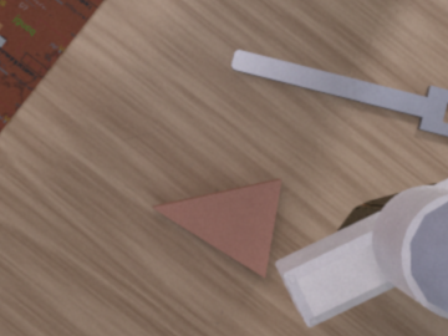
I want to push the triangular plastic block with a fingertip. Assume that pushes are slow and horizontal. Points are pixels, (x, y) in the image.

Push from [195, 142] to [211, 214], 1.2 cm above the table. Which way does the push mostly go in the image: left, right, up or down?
down

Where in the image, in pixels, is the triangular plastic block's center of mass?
[232, 220]

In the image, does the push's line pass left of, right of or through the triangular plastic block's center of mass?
Left of it

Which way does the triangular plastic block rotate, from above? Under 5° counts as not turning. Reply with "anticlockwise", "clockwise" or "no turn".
anticlockwise
